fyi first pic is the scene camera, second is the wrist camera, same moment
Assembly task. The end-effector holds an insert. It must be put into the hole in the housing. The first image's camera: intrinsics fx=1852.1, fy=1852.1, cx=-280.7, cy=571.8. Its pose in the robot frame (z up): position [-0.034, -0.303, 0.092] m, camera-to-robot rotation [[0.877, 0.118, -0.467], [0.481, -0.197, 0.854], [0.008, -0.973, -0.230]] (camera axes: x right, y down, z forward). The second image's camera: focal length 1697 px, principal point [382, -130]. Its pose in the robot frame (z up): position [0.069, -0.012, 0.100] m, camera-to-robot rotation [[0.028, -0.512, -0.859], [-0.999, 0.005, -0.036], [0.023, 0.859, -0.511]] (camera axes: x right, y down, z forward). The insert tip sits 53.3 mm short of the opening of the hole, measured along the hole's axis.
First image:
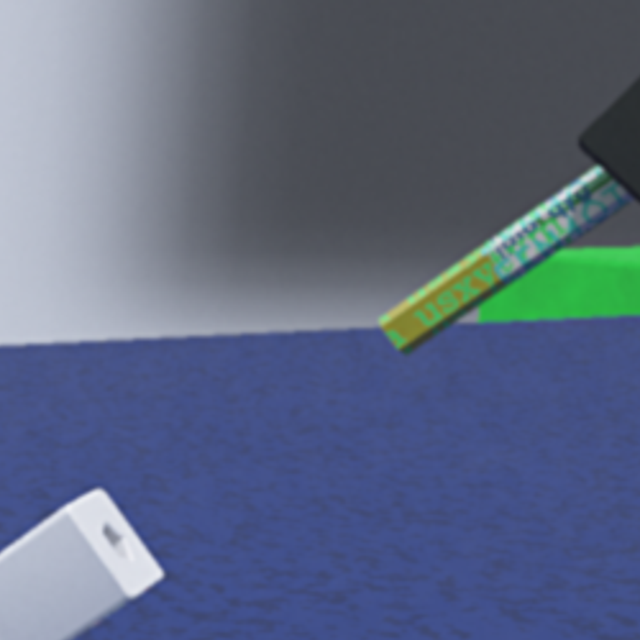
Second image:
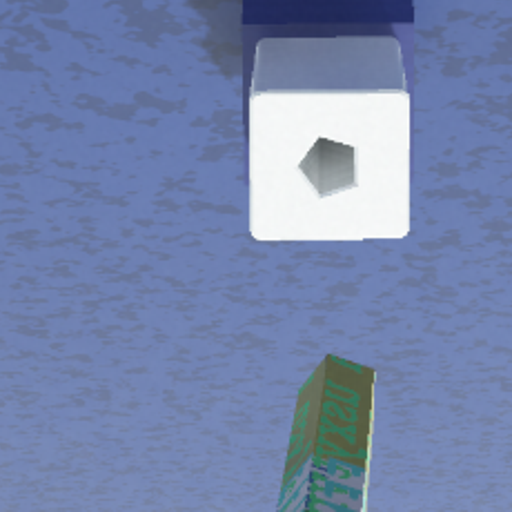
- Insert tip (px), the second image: [340, 391]
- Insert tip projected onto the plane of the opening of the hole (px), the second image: [335, 177]
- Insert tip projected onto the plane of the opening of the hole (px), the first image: [111, 535]
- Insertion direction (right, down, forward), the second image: [-0.04, -0.16, 0.99]
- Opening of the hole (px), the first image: [117, 541]
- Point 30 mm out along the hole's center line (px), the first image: [268, 435]
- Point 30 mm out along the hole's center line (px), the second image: [331, 268]
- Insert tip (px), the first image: [391, 337]
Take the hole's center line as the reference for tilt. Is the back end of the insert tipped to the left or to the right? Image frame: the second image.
left
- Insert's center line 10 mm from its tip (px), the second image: [332, 449]
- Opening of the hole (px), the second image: [329, 166]
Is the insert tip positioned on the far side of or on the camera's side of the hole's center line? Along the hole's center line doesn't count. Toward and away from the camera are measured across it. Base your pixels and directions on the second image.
Far side
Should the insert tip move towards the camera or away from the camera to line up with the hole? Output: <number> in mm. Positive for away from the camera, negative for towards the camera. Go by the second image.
-1
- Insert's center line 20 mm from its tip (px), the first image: [513, 253]
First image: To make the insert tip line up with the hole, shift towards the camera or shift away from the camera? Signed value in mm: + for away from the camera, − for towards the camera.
1
